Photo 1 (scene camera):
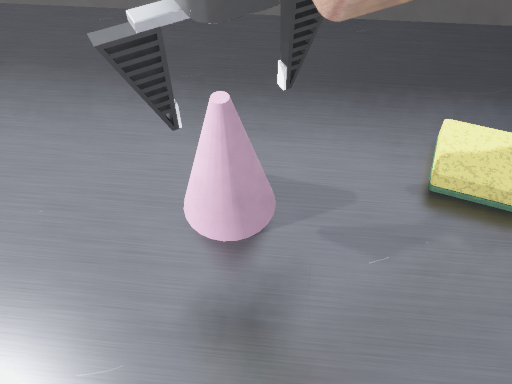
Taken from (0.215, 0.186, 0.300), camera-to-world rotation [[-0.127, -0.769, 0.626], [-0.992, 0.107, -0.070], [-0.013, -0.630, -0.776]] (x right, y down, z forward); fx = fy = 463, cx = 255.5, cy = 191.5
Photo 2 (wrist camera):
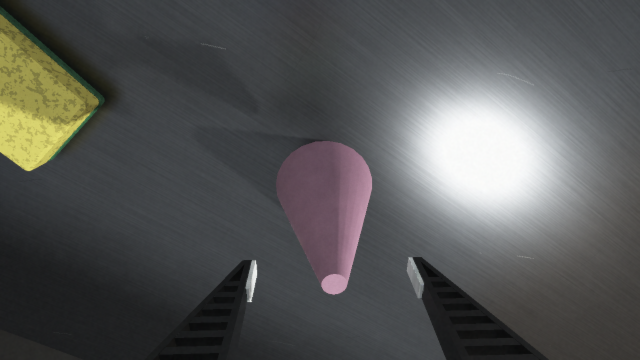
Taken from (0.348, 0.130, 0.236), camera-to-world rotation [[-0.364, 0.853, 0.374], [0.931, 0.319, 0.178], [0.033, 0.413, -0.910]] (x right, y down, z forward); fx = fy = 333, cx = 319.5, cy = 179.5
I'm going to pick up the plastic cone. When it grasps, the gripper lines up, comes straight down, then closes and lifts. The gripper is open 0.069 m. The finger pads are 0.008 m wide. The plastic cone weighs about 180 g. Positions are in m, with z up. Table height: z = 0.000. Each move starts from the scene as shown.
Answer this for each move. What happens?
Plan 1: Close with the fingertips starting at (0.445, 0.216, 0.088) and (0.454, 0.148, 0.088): It's held firmly, and lifts cleanly.
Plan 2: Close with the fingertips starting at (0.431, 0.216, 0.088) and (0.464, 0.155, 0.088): It's held firmly, and lifts cleanly.
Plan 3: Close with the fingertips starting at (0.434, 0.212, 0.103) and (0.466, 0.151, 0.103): It's held firmly, and lifts cleanly.
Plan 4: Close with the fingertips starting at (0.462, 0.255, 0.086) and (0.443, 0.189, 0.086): A finger hits the plastic cone on the way in.
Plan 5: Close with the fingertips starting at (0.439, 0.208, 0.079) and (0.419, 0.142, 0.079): A finger catches its edge, and pushes it aside.
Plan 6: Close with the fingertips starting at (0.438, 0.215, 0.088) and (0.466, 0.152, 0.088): It's held firmly, and lifts cleanly.
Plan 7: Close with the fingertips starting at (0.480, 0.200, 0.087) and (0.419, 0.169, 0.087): It's held firmly, and lifts cleanly.
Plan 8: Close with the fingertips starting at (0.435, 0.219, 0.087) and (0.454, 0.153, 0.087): It's held firmly, and lifts cleanly.
